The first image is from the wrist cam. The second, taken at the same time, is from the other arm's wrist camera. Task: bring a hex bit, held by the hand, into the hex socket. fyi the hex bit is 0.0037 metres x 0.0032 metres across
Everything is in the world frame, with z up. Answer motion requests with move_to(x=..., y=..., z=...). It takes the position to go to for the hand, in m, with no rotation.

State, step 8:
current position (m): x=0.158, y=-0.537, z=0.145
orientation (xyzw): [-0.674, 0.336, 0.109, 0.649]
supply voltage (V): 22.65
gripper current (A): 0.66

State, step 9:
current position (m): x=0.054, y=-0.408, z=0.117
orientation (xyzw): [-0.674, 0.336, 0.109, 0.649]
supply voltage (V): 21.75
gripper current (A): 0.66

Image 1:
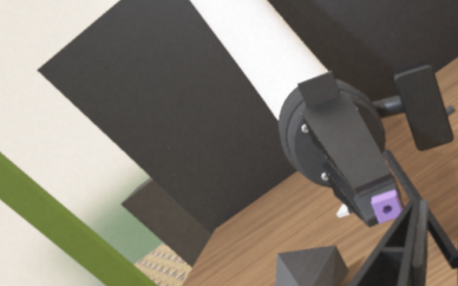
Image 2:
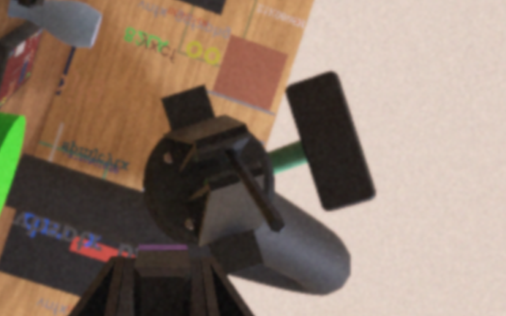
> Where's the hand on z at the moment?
0.117
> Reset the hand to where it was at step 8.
move_to(x=0.158, y=-0.537, z=0.145)
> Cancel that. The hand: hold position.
move_to(x=0.054, y=-0.408, z=0.117)
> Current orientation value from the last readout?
[-0.674, 0.336, 0.109, 0.649]
